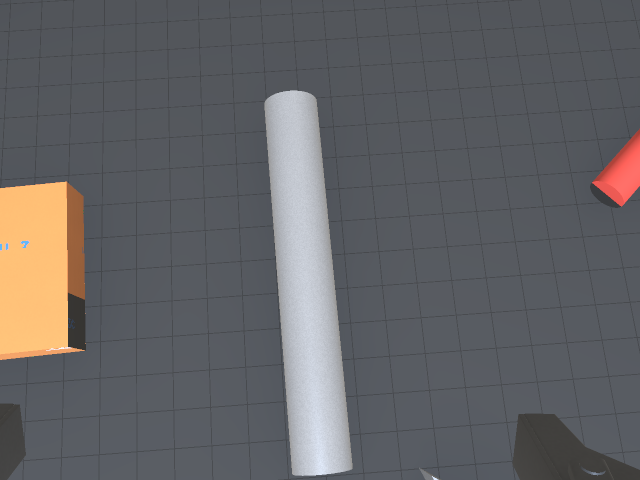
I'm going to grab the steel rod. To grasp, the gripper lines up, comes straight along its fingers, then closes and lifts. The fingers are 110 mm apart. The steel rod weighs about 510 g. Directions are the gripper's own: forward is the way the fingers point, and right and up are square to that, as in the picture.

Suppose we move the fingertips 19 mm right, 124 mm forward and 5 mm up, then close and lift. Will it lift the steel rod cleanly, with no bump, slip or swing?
Yes

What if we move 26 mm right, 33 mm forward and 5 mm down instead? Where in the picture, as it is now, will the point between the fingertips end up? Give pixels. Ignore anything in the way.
[371, 384]

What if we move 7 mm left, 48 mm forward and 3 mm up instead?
[257, 331]

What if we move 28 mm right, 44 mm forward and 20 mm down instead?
[375, 410]

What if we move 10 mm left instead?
[223, 433]

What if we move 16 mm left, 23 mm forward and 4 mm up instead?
[215, 368]

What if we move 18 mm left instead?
[188, 432]
